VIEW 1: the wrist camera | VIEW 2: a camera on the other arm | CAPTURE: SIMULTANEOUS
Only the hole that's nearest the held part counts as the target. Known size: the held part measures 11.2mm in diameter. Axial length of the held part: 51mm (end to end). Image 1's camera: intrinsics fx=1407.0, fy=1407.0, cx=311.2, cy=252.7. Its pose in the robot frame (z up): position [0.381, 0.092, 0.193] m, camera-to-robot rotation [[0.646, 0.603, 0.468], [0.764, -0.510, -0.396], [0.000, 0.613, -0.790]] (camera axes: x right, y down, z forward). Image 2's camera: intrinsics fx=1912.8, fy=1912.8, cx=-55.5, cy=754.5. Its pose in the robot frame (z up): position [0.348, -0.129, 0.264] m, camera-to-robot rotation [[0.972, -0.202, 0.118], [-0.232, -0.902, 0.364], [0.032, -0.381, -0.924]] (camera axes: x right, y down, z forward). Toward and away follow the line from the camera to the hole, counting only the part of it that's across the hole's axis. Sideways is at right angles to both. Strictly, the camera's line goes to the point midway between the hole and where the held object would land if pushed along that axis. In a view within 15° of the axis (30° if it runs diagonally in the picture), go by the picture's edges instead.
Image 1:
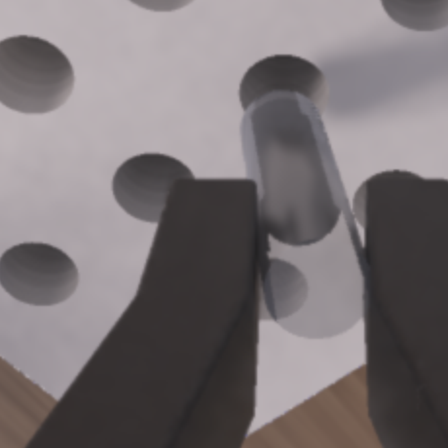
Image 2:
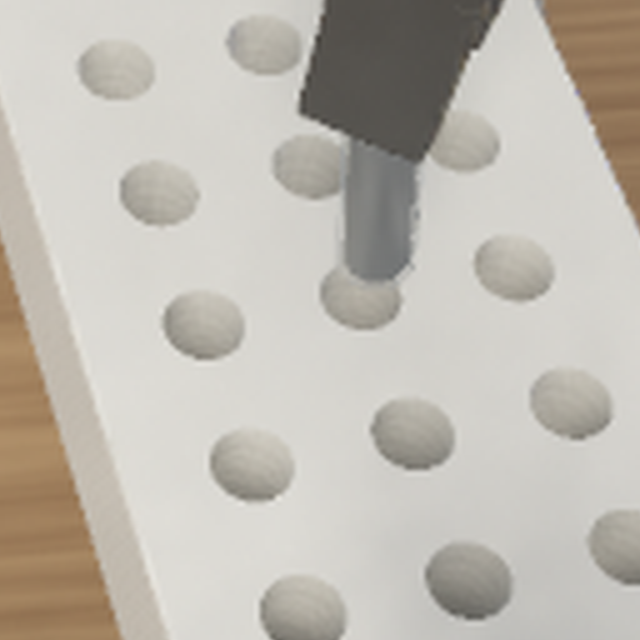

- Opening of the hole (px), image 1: (284, 93)
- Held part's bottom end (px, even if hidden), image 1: (281, 128)
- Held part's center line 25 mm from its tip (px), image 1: (297, 196)
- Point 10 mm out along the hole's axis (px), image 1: (282, 133)
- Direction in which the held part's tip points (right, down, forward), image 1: [-0.09, -0.40, 0.91]
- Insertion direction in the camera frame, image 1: [0.00, -0.61, 0.79]
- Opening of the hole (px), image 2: (360, 296)
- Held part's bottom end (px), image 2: (375, 266)
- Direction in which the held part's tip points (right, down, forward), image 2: [0.14, 0.55, 0.82]
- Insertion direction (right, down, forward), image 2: [-0.03, 0.38, 0.92]
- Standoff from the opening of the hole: 8 mm
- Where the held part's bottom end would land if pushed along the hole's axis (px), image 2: (363, 298)
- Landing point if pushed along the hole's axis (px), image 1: (282, 97)
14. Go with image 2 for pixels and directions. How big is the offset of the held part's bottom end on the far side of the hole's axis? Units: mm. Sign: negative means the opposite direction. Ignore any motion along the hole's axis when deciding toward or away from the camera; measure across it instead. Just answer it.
0
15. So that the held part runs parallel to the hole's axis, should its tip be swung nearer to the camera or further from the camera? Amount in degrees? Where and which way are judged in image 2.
7° further
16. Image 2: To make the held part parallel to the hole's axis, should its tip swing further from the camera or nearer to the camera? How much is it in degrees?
7° further
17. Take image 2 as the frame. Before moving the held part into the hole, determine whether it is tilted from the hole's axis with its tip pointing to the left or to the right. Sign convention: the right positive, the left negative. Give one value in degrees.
13
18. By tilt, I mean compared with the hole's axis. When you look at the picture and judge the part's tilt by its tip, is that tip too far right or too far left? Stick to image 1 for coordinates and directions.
The tip is too far left.
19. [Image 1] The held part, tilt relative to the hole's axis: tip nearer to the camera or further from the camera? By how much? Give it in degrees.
14° further
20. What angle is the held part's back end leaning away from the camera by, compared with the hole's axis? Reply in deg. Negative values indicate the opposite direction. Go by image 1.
-14
